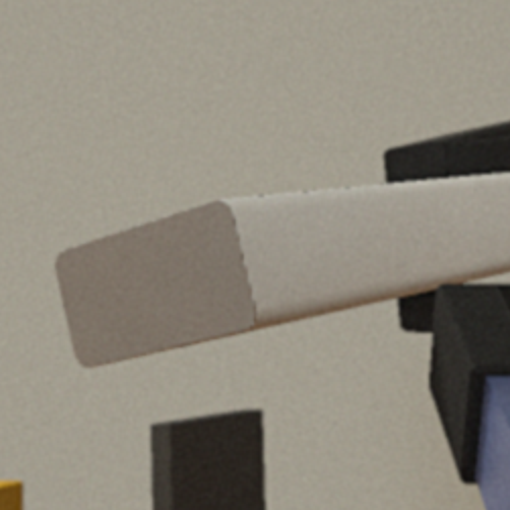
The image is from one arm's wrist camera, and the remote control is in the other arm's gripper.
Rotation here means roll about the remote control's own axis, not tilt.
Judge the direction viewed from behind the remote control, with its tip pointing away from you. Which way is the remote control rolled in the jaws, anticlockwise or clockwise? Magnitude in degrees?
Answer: 10° clockwise

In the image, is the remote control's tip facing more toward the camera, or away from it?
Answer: toward

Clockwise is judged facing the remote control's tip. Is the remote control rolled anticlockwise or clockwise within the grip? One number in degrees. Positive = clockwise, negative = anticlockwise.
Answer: -10

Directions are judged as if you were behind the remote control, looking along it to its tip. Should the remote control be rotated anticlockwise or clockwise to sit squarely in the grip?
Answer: anticlockwise
